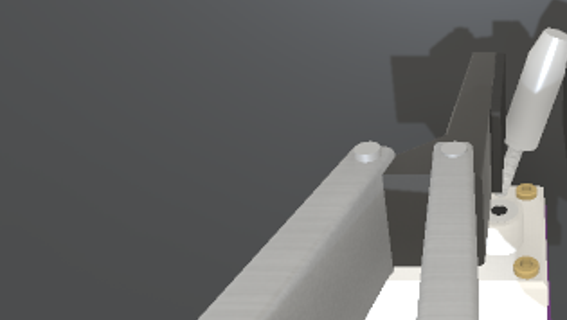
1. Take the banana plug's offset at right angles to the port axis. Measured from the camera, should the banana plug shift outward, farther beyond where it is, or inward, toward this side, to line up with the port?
Inward

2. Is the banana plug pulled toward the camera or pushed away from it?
pushed

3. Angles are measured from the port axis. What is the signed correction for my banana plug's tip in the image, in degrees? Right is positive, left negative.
18°
